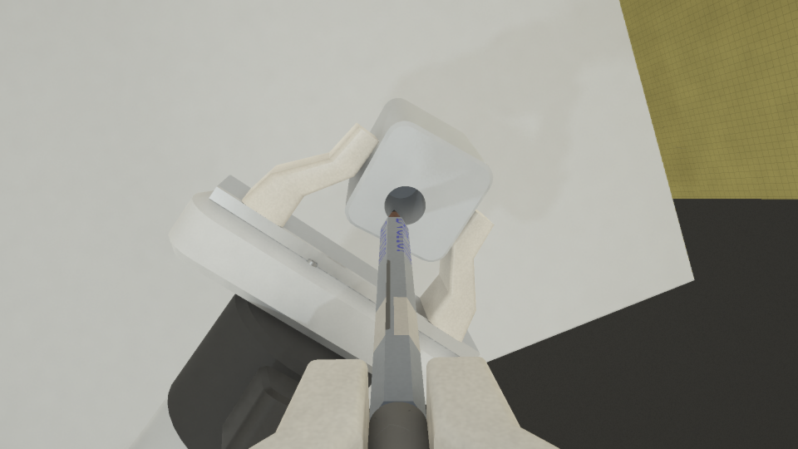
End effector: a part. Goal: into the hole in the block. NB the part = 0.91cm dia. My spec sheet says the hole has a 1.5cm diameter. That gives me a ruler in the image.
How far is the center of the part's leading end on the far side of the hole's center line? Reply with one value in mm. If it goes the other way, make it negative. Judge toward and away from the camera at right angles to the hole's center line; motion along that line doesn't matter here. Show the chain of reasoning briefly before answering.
Leading end at (394, 211), hole at (405, 205)
Gap along the axis ≈ 0.2 mm
Pushed straight in, it lands at (394, 210)
Its miss has a component of 3.6 px to the far side
Scale that way ≈ 2.6 px/mm
Offset = 3.6 / 2.6 = 1.4 mm
=> 1.4
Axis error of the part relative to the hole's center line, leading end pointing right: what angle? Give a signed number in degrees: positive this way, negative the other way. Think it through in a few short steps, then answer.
Leading end at (394, 211)
50 mm back along its center line: (395, 263)
If it were straight, that would be at (401, 275)
The difference has a component of 4.3 px left
At about 3.66 px/mm, that's 4.3 / 3.66 = 1.2 mm
Its rear end leans asin(1.2 / 50) = 1° that way, so its leading end points right
=> 1
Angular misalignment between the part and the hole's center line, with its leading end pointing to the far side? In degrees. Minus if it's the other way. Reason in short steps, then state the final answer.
Leading end at (394, 211)
50 mm back along its center line: (395, 263)
If it were straight, that would be at (401, 275)
The difference has a component of 12.0 px to the near side
At about 3.27 px/mm, that's 12.0 / 3.27 = 3.7 mm
Its rear end leans asin(3.7 / 50) = 4° that way, so its leading end points to the far side
=> 4
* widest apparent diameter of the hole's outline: 41 px
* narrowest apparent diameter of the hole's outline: 39 px
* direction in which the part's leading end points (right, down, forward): [-0.01, -0.31, 0.95]
